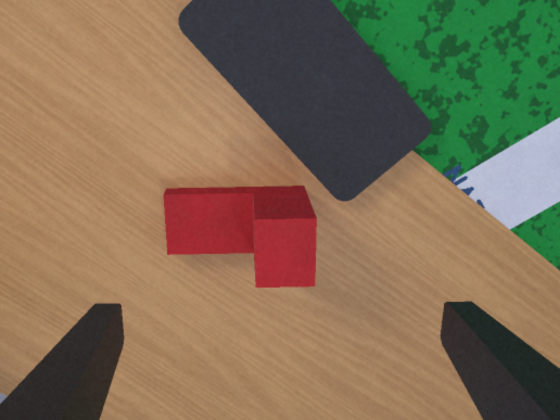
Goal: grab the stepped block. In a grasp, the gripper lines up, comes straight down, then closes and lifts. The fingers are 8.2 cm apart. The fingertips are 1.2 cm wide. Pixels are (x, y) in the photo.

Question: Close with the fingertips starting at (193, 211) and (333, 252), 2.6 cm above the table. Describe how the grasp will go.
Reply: It's held firmly, and lifts cleanly.
